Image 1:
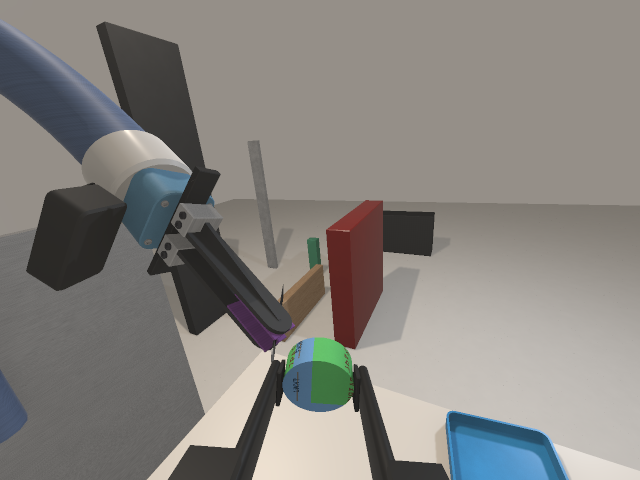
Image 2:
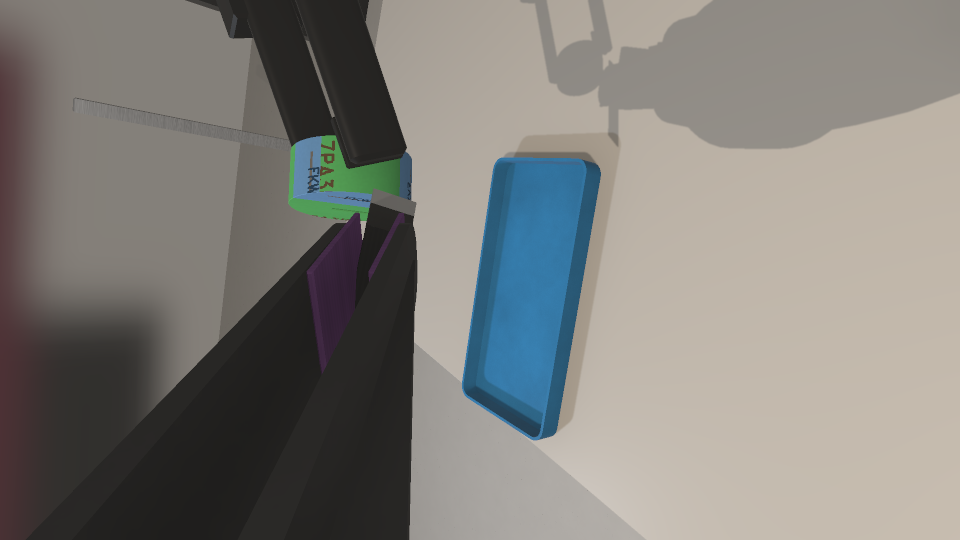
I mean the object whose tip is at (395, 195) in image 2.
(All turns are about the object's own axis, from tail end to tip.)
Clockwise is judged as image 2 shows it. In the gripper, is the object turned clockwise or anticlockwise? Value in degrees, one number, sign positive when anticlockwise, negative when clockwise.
-30

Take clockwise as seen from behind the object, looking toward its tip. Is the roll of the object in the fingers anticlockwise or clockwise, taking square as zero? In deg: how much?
Clockwise, 30°

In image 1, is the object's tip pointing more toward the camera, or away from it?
Toward

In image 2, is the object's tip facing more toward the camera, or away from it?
Away

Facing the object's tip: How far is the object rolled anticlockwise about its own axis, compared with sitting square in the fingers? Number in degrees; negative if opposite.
30
